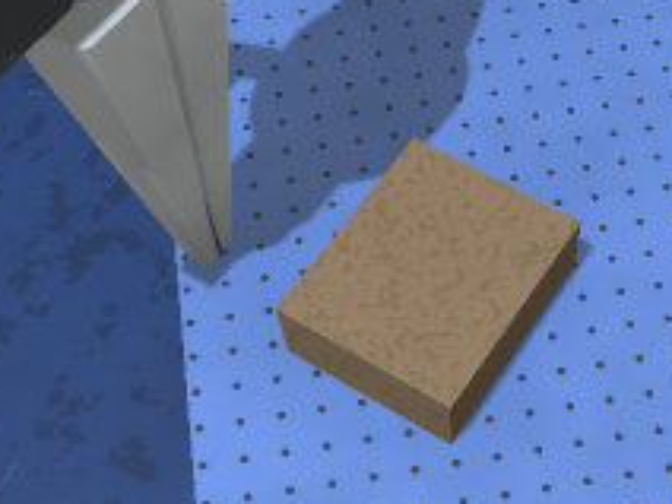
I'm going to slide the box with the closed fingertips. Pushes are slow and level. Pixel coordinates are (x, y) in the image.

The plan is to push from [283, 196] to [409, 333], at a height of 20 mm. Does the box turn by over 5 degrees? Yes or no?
Yes
